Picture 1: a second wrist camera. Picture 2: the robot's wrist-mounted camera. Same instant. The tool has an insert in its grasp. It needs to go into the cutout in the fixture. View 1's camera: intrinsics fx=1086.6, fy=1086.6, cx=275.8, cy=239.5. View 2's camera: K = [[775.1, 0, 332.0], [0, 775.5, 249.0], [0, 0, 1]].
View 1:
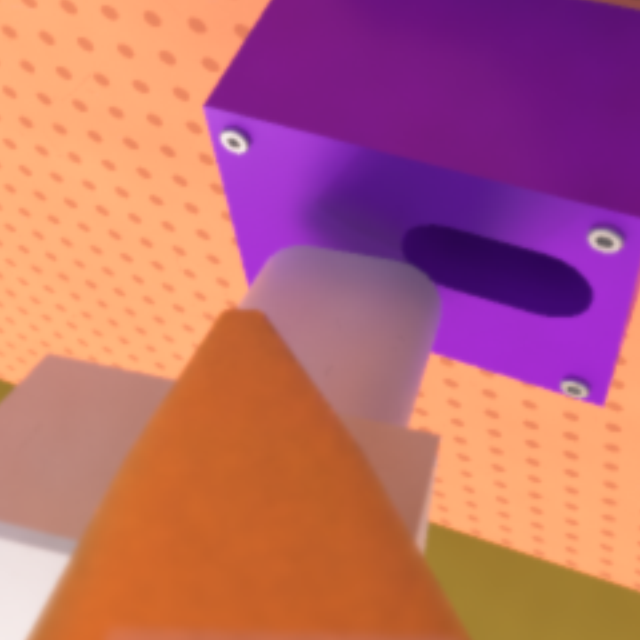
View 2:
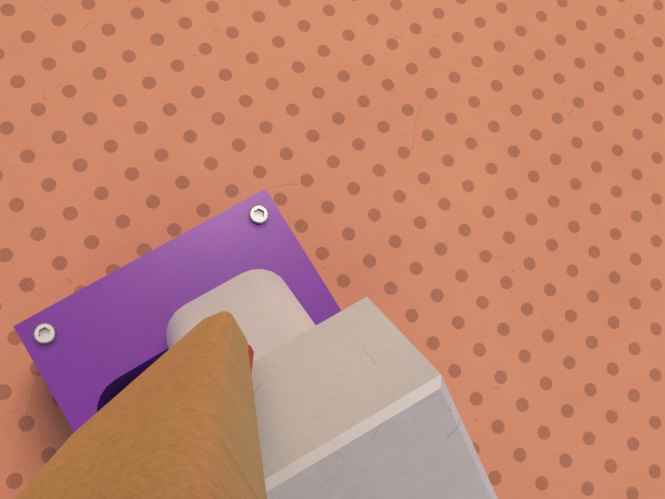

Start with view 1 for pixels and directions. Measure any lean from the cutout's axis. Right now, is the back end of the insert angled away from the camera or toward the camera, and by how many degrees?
Toward the camera, 31 degrees

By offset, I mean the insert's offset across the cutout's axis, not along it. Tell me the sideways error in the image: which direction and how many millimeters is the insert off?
Left, 20.4 mm

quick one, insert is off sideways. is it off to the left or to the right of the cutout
to the left

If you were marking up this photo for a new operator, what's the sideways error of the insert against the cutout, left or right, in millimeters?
Left, 20.4 mm

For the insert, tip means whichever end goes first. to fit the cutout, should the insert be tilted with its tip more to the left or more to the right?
right

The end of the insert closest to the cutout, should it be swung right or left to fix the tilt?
It should be swung right.

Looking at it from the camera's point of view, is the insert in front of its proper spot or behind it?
behind

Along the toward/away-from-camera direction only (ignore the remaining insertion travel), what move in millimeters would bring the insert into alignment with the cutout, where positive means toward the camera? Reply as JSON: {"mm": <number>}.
{"mm": 12.0}

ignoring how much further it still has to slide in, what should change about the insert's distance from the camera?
make it closer
